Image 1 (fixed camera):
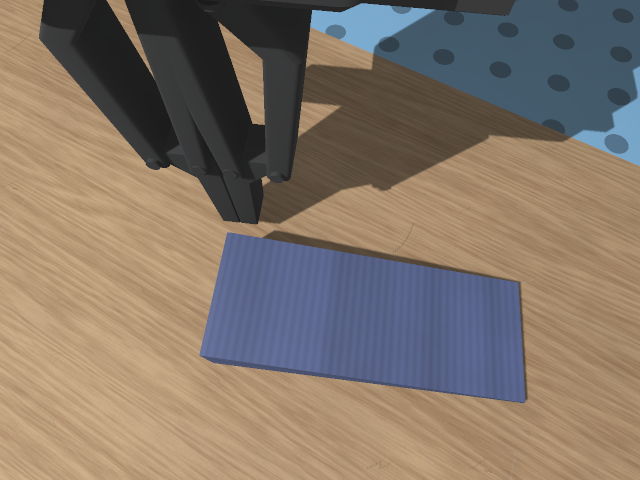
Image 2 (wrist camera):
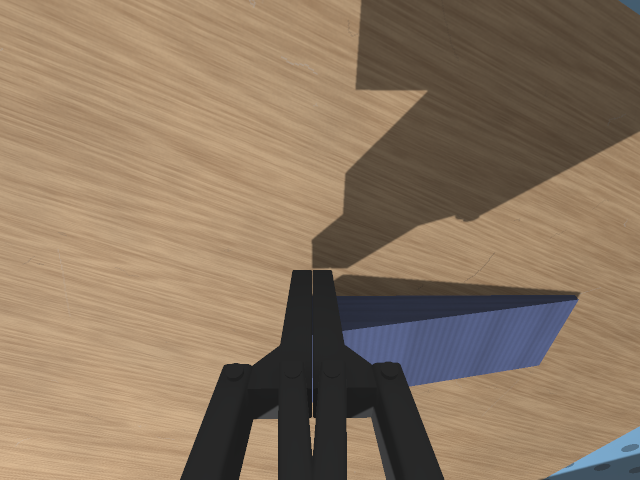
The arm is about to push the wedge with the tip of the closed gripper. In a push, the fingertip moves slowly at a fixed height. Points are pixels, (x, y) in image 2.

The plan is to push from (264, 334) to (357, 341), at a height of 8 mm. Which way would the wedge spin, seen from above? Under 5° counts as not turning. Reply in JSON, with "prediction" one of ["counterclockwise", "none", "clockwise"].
{"prediction": "none"}
